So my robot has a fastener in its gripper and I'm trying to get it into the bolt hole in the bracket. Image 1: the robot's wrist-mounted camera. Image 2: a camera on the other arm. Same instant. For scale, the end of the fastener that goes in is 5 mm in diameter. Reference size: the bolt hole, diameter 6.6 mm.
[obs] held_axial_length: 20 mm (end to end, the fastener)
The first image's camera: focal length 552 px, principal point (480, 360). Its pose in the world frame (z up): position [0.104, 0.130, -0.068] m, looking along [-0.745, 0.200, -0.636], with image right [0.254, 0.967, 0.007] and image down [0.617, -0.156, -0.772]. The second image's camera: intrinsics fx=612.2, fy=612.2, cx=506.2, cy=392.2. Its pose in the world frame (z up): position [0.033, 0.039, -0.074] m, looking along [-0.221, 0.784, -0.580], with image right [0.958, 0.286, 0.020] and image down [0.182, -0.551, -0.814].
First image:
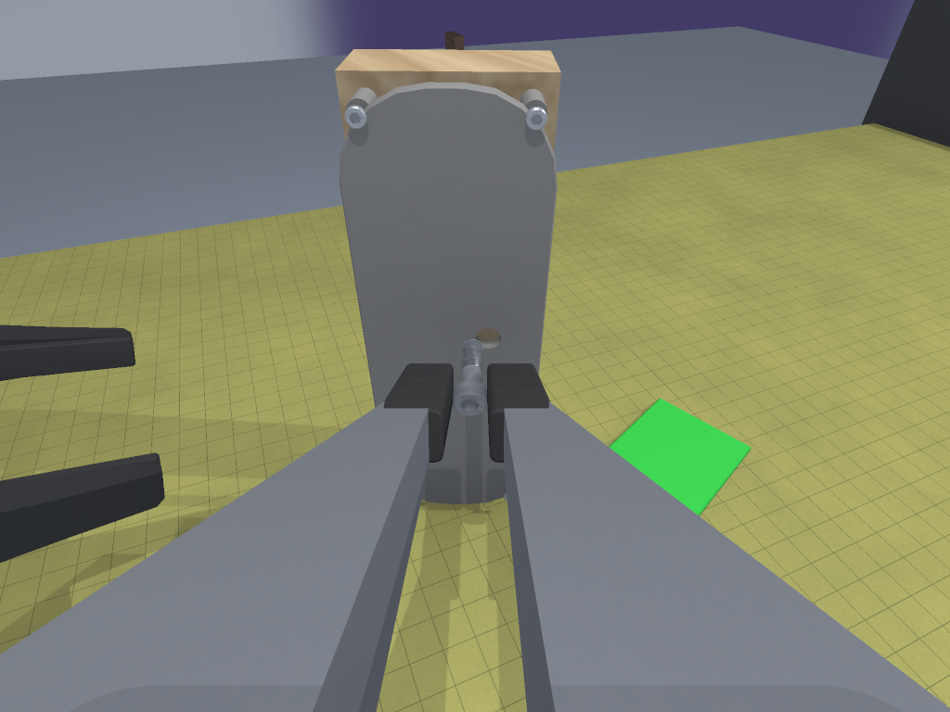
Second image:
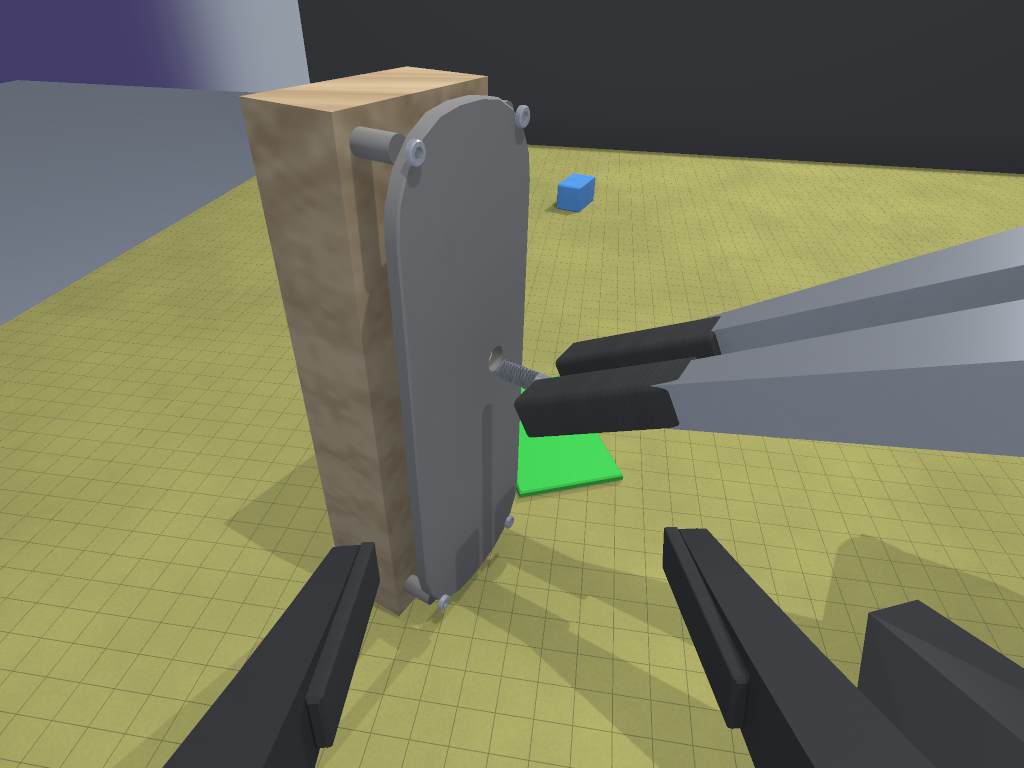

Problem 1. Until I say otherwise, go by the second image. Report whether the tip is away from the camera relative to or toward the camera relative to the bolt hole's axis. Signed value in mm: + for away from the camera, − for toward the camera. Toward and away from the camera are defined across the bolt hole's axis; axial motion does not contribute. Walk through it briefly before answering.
The second image: tip at (502, 368), bolt hole at (495, 358)
The first image: tip at (472, 346), bolt hole at (488, 338)
Let g be the gap along the axis, d the offset away from the second image's camera, and s the offset downward in the second image
s ≈ 1.8 mm
In the second image it looks 2.2 mm out along the axis: 0.9 g + 0.45 d = 2.2
In the first image it looks -4.0 mm across the axis (right is positive): 0.78 d - 0.62 s = -4.0
Solving: g = 4.3 mm, d = -3.7 mm
So: -3.7
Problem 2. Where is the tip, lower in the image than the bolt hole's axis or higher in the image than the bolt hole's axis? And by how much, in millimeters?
lower, 1.8 mm
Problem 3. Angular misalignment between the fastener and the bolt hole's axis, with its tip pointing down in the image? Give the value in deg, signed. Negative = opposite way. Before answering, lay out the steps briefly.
Tip at (502, 368)
10 mm back along its center line: (538, 383)
If it were straight, that would be at (539, 381)
The difference has a component of 1.8 px down in the image
At about 4.35 px/mm, that's 1.8 / 4.35 = 0.4 mm
Its tail end leans asin(0.4 / 10) = 2° that way, so its tip points up in the image
So: -2
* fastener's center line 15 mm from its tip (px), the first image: (470, 388)
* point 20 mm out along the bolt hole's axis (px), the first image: (489, 391)
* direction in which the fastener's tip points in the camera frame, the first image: [0.02, -0.66, 0.75]
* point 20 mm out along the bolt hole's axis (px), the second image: (568, 384)
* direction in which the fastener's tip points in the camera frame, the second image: [-0.84, -0.35, 0.40]
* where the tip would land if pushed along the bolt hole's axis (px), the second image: (486, 363)
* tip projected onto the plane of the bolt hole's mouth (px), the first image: (472, 335)
